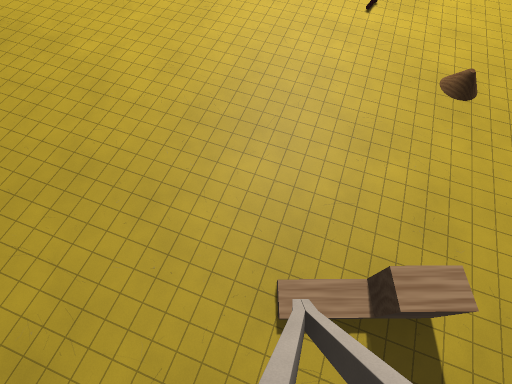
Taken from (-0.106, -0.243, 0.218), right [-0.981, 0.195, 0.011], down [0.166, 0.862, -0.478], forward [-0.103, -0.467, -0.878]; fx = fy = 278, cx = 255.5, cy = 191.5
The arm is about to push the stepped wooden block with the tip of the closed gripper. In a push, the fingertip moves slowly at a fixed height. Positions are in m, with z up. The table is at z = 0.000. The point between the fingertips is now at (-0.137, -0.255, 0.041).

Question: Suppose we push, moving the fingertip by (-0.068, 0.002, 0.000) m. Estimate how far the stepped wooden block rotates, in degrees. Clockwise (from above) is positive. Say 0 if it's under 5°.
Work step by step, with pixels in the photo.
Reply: The push goes from (300, 308) to (408, 289).
In the photo, it goes mostly right.
The center of mass is at (390, 295). Projected to the push's height, it's at (406, 289).
The push's line passes through the center of mass.
Pushing right, through the center of mass, slides it with almost no turn.
Answer: 0
